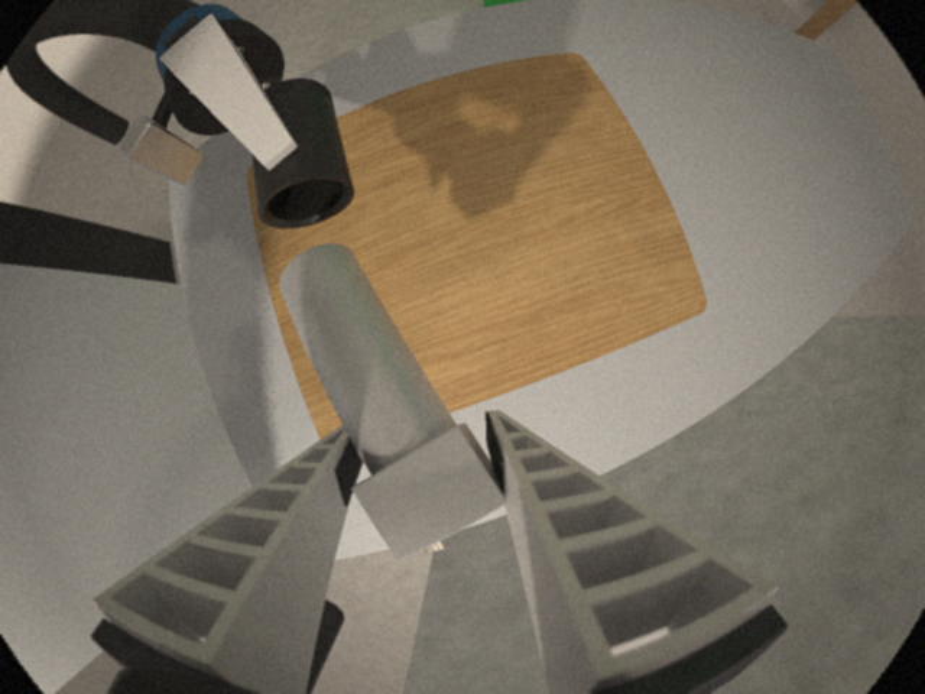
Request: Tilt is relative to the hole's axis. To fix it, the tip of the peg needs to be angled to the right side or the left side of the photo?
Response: It needs to be angled to the right side.
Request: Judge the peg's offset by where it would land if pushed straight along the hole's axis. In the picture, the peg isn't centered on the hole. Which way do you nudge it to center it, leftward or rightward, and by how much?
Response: Rightward, 2.0 mm
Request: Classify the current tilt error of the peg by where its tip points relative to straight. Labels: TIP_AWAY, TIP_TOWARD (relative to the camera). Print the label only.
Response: TIP_AWAY
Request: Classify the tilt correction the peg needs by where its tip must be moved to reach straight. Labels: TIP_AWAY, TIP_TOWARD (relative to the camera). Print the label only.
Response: TIP_TOWARD
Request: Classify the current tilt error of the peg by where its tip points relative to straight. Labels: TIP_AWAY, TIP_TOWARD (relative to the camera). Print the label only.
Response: TIP_AWAY
